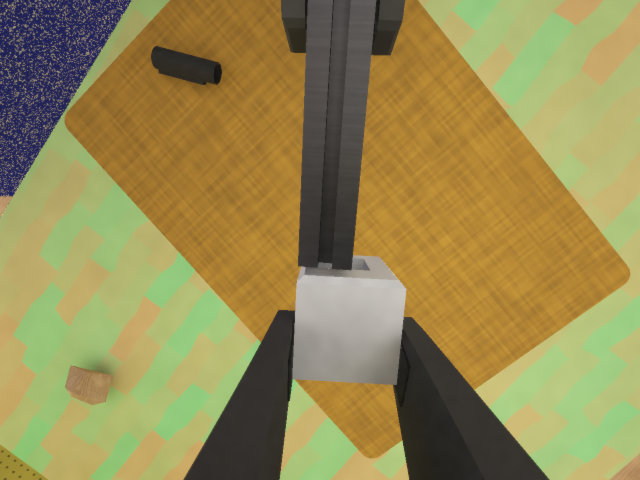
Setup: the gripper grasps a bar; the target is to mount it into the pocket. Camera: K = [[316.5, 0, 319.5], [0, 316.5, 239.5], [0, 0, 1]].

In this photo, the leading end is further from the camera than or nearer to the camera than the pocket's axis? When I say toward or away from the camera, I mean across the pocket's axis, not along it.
Nearer

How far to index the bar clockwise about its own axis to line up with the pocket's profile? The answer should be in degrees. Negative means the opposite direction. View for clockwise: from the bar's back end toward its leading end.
-2.7

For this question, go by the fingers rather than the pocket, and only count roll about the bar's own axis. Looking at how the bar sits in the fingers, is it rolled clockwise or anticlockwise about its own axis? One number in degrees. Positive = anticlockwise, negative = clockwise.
-0.4

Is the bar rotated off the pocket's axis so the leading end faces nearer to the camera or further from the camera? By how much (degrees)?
Further, 7.9°

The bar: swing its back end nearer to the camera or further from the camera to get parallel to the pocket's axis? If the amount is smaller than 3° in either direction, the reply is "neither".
Further
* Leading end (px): [325, 258]
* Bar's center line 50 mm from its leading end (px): [337, 74]
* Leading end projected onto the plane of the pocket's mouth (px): [325, 268]
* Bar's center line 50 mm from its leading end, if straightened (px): [336, 81]
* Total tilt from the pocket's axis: 7.9°
